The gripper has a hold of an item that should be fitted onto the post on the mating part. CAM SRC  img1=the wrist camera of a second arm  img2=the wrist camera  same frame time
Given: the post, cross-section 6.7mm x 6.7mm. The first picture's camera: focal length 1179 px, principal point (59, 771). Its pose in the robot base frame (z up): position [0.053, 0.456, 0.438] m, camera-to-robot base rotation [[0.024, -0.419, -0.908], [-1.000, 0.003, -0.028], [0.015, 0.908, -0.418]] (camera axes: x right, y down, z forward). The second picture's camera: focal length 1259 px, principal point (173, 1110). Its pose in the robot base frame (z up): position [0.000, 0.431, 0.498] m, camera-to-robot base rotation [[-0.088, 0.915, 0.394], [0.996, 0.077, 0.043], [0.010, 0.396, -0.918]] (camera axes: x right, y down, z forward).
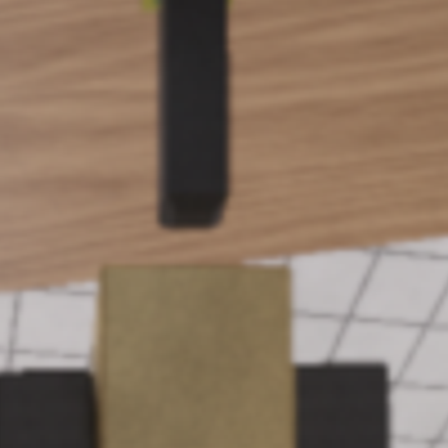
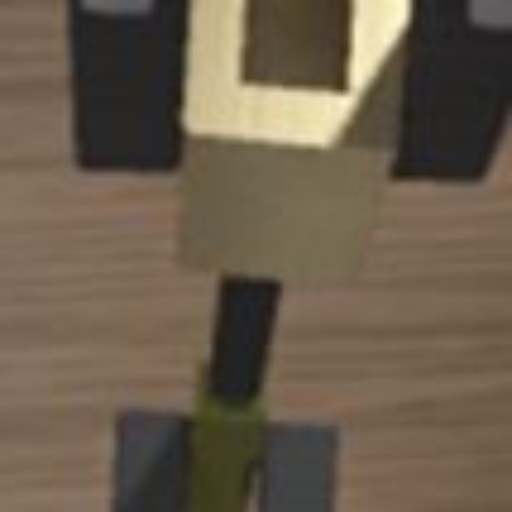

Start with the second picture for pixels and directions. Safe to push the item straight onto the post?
Yes. It's lined up and straight, so guide it straight on.
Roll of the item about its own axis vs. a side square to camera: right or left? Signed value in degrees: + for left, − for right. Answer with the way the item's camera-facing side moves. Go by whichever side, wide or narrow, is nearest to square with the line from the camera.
-6
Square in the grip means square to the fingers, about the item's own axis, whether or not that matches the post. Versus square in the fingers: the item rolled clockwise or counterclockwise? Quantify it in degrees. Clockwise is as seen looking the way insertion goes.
Clockwise, 4°
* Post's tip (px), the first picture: (193, 222)
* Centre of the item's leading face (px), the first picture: (185, 304)
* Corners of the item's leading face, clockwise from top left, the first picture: (98, 262), (295, 262), (259, 340), (90, 340)
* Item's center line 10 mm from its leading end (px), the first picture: (185, 400)
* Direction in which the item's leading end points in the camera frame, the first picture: [0.00, -1.00, 0.03]
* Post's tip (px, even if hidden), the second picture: (255, 248)
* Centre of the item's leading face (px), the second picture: (272, 187)
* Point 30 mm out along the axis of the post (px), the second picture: (293, 8)
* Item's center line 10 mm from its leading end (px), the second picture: (285, 110)
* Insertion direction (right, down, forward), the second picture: [-0.04, -0.01, 1.00]
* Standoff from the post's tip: 8.3 mm
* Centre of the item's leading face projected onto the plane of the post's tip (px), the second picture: (262, 243)
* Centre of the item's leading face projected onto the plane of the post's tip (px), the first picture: (184, 225)
